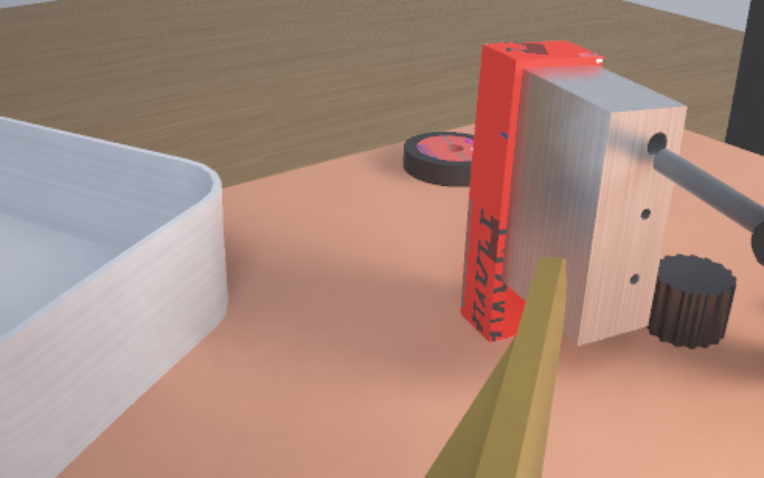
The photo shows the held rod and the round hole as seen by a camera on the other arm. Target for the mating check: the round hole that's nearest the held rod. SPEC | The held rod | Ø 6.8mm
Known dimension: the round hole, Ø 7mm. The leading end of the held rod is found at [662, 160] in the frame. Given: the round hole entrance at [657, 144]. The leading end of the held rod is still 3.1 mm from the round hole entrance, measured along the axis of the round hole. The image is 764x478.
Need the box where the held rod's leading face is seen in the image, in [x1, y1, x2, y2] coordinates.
[652, 148, 672, 171]
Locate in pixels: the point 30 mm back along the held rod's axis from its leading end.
[741, 209]
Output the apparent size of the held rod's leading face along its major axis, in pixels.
25 px
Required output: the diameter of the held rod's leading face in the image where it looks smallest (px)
17 px
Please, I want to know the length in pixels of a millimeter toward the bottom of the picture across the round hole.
3.7
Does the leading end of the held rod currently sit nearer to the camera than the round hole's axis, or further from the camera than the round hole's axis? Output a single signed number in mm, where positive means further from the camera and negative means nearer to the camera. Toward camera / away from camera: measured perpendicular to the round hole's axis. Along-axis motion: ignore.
+1.4
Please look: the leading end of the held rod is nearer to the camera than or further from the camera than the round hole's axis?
further
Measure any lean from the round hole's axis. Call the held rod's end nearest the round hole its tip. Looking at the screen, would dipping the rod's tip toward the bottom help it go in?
Yes
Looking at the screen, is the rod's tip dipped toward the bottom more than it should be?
No
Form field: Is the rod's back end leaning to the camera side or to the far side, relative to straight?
The back end leans 2° to the far side.
